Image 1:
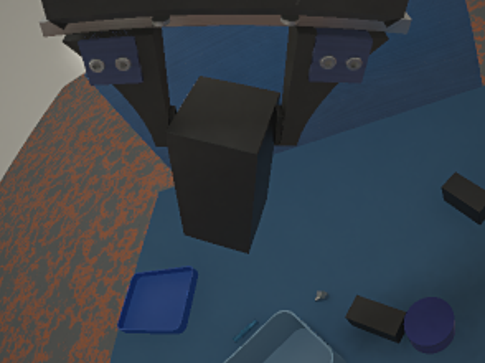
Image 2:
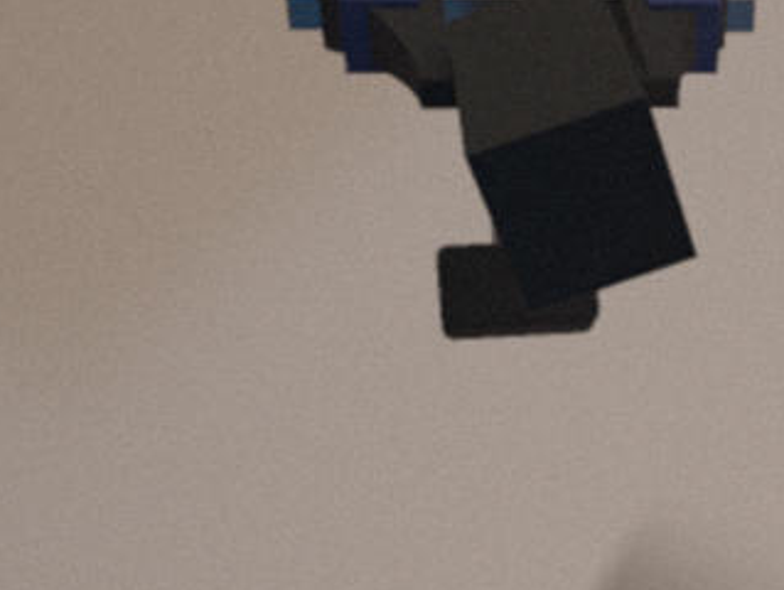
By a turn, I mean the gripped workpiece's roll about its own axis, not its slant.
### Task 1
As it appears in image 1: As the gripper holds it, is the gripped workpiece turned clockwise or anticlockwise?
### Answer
Clockwise
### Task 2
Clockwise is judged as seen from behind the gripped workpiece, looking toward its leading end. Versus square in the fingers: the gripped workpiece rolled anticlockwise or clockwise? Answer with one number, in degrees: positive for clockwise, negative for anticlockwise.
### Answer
18.9
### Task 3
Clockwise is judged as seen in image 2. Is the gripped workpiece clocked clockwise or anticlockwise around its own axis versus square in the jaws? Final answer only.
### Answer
Anticlockwise
